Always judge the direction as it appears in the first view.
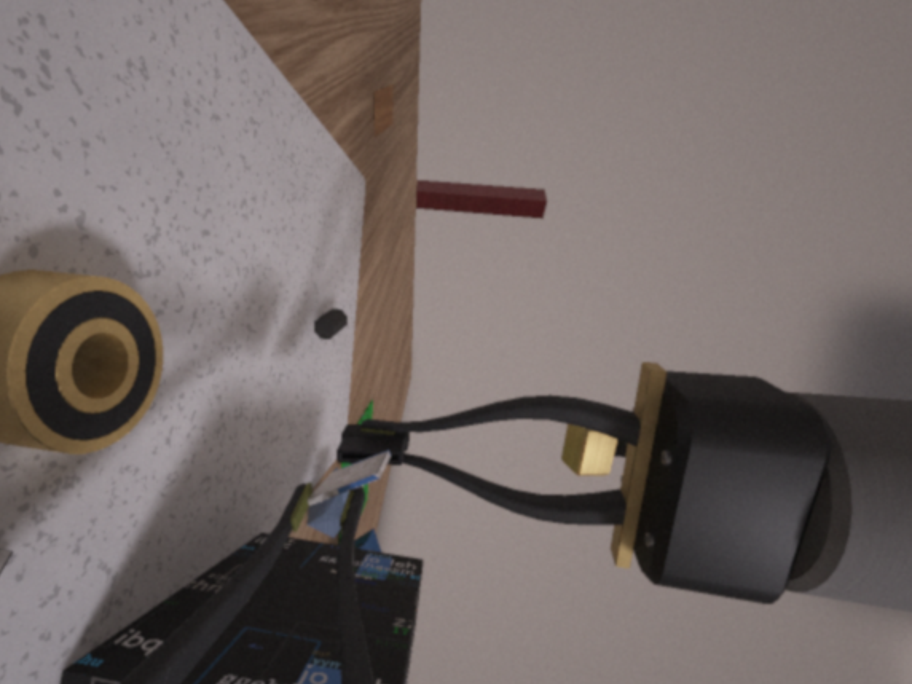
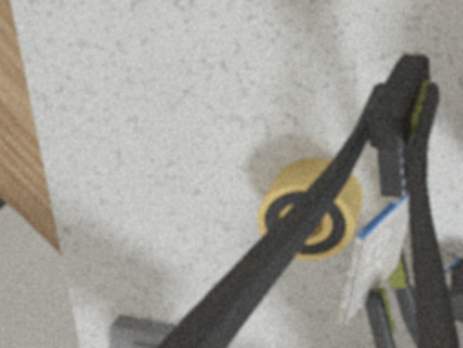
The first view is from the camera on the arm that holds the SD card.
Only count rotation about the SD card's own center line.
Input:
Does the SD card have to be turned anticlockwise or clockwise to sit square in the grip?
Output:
clockwise
